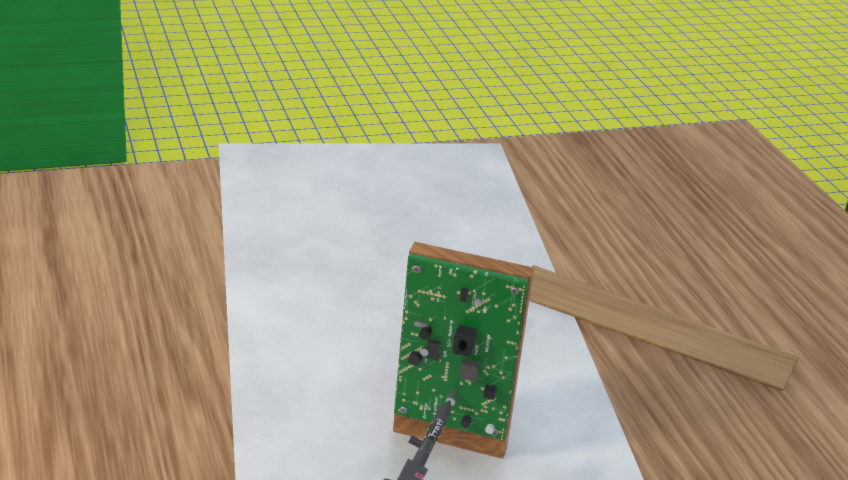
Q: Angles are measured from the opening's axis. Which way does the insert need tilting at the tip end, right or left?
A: Left
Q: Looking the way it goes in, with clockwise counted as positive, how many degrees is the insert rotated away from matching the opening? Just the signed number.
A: +17
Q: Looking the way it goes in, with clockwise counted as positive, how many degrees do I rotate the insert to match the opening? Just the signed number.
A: -17
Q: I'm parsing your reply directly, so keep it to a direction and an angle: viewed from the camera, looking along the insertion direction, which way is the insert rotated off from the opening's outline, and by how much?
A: clockwise 17°
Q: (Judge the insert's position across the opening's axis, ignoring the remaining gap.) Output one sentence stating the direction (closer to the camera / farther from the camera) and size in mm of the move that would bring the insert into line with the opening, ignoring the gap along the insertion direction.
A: Move it 18.2 mm closer to the camera.
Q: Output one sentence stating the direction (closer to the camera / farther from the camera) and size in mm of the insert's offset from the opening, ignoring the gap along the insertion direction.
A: The insert is 18.2 mm farther from the camera.
